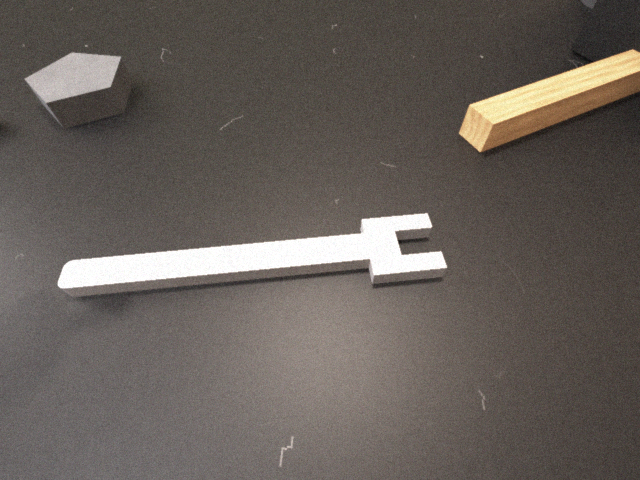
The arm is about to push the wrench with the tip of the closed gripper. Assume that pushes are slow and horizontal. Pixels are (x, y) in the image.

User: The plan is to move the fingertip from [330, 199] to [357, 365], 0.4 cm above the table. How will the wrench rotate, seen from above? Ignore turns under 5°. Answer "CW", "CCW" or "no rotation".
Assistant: CW
